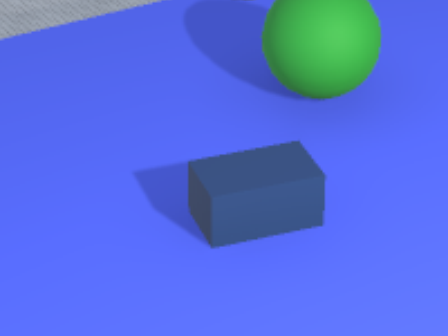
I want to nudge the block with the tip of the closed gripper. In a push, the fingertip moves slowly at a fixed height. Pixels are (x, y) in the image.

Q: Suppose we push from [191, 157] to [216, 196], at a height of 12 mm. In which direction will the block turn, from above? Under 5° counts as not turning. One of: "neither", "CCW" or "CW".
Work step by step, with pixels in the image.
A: In the image, it goes mostly down.
The center of mass is at [256, 193].
The push's line passes left of the center of mass.
Pushing down, left of the center of mass, turns it counterclockwise.
Answer: CCW
